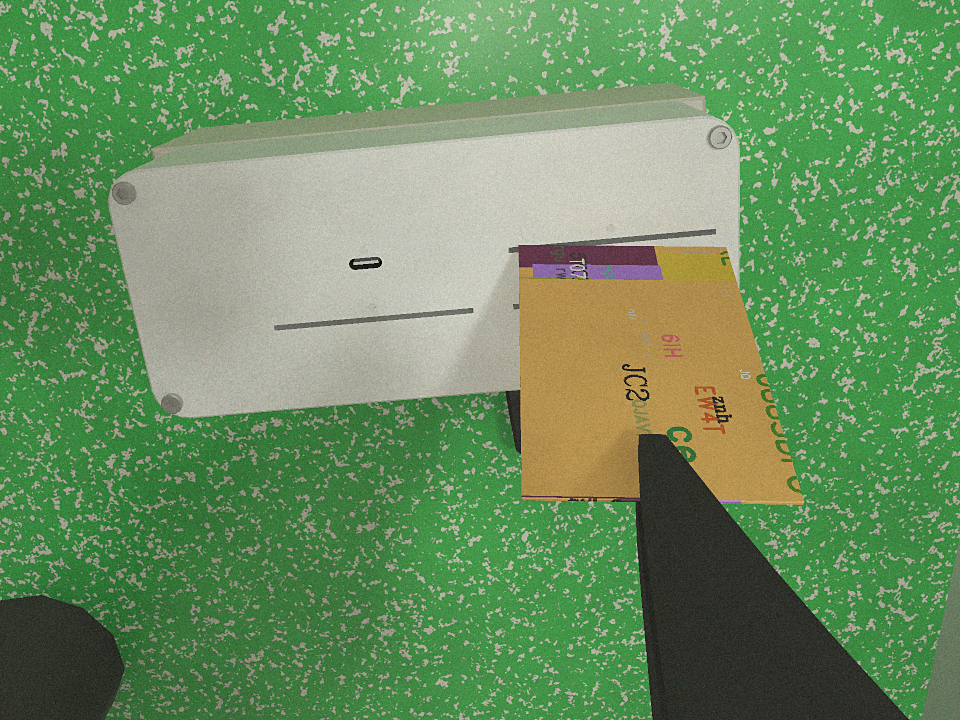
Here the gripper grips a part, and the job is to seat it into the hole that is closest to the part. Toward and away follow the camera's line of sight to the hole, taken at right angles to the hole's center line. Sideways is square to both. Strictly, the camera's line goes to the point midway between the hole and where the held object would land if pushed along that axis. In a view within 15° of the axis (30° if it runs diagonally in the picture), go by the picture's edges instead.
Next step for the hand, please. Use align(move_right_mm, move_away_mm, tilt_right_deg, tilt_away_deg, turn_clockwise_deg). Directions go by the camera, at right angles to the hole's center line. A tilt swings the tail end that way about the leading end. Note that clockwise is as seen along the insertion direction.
align(-1.5, -2.1, 12, -17, -5)
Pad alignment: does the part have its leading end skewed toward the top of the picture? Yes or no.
Yes
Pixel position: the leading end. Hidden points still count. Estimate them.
(621, 246)
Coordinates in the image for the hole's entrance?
(611, 241)
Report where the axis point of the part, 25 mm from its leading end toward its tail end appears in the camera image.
(631, 305)
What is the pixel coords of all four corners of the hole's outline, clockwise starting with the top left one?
(511, 247), (712, 229), (712, 234), (511, 252)
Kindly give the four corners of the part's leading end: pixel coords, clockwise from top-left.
(523, 244), (720, 246), (720, 249), (523, 247)
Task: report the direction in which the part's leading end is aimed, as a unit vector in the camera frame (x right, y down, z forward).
[0.02, -0.66, 0.75]
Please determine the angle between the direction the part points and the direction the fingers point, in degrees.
21
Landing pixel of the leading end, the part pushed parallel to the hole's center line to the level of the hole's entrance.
(620, 244)
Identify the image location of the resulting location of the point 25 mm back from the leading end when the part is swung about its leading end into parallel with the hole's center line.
(637, 272)
